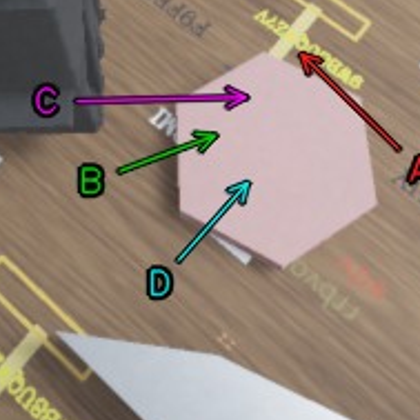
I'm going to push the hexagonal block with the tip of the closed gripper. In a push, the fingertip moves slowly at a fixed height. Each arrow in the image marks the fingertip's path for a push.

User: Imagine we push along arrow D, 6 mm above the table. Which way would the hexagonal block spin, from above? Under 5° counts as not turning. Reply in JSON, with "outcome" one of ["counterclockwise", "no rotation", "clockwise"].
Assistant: {"outcome": "no rotation"}
